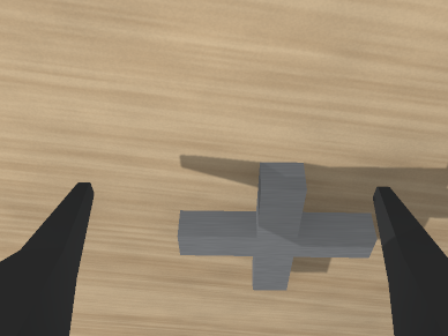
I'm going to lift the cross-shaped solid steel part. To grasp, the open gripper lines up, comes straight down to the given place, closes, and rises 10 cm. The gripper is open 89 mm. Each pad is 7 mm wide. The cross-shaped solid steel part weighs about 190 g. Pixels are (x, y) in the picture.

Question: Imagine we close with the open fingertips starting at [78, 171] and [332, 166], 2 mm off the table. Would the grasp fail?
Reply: Yes
